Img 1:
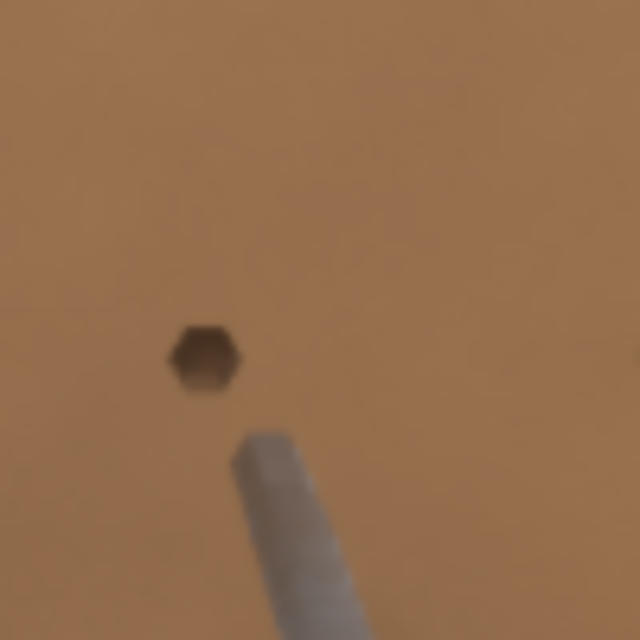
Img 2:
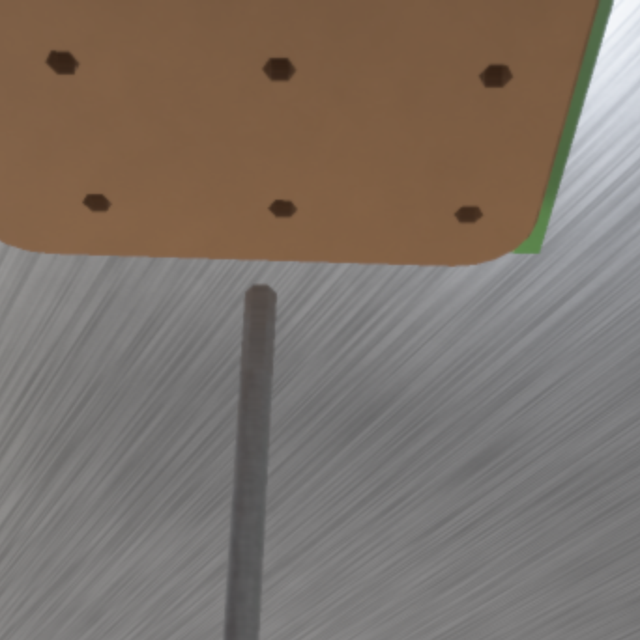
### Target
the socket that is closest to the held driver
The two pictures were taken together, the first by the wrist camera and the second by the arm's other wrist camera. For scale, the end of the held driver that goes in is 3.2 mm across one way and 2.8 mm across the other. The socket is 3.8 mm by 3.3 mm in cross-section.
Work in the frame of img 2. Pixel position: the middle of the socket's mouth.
[279, 69]

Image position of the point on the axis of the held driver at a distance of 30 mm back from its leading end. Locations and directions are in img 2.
[245, 566]

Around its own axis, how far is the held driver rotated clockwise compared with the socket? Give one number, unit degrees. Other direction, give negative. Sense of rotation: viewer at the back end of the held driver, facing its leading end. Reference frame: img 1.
-1

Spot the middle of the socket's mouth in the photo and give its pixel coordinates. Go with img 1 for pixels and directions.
[205, 359]

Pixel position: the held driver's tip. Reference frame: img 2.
[261, 291]

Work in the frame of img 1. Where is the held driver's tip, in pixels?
[266, 461]

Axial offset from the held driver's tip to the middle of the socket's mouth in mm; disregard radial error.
27.5 mm

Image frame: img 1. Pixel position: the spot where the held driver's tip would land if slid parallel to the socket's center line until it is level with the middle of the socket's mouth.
[219, 321]

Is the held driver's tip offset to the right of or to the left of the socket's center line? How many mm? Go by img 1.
Right, 0.7 mm

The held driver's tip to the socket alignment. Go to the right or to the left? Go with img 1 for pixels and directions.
Left

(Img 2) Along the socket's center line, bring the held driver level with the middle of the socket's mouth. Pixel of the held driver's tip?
[273, 82]

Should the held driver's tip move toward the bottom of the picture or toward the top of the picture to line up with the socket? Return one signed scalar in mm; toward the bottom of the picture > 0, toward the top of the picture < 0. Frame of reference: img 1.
+1.9

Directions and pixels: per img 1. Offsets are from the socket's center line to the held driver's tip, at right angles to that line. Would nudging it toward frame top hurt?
Yes

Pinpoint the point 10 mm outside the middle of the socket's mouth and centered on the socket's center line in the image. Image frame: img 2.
[275, 142]

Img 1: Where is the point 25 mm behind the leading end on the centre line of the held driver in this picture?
[324, 633]
